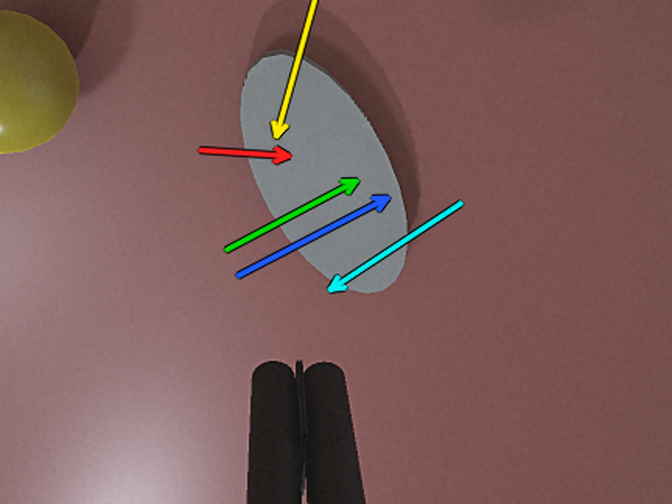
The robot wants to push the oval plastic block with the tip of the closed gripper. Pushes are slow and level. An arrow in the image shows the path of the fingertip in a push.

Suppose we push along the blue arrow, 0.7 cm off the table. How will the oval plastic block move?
It slides, and turns counterclockwise by about 45° (seen from above).
